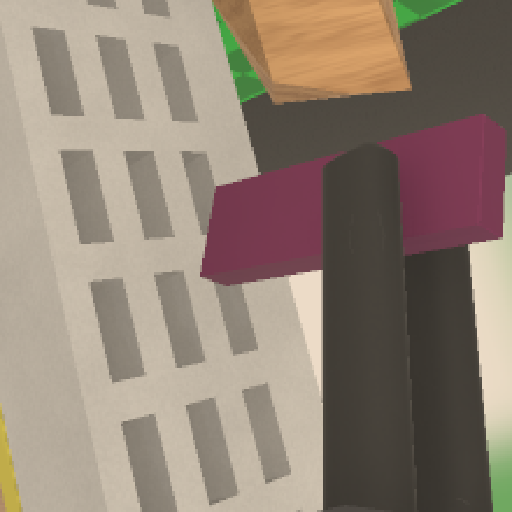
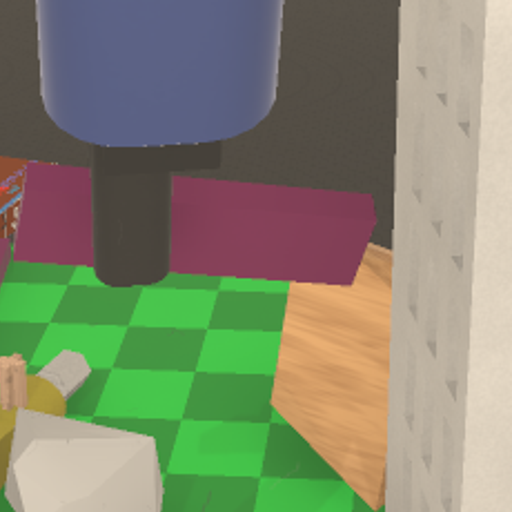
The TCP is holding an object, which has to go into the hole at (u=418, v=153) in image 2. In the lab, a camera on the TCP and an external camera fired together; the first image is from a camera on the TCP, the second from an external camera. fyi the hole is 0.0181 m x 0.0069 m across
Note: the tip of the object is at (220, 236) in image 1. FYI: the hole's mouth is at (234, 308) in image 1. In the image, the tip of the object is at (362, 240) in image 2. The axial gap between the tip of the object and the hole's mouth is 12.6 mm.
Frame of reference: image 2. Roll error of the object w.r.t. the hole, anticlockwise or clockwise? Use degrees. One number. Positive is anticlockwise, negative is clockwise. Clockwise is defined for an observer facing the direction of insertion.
-21.8
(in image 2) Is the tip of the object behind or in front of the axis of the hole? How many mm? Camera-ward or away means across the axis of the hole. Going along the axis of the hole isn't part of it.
4.2 mm in front
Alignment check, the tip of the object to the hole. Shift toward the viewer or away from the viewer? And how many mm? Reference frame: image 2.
4.2 mm away
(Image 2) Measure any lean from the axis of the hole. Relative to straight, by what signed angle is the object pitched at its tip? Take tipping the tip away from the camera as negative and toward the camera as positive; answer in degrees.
-4.5°
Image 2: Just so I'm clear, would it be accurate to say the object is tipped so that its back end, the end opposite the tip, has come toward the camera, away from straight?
Yes
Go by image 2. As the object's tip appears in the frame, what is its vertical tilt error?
Tip tilted down
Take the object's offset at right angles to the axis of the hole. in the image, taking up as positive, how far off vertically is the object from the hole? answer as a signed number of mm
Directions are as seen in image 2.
-15.0 mm
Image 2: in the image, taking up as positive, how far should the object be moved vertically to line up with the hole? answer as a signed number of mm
+15.0 mm
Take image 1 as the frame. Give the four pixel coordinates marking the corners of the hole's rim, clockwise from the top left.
(210, 267), (236, 264), (258, 349), (232, 355)
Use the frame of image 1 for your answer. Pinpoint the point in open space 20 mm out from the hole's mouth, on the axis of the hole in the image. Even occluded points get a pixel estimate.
(302, 279)
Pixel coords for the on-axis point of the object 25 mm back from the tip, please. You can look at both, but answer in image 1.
(318, 214)
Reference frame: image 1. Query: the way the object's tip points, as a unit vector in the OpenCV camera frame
[-0.78, 0.19, 0.59]
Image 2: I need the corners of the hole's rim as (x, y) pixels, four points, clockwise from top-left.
(415, 101), (424, 115), (421, 205), (412, 190)
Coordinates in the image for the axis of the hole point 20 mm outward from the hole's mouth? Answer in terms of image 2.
(312, 161)
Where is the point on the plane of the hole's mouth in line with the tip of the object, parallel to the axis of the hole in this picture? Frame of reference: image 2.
(430, 235)
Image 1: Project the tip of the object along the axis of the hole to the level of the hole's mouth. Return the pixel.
(179, 257)
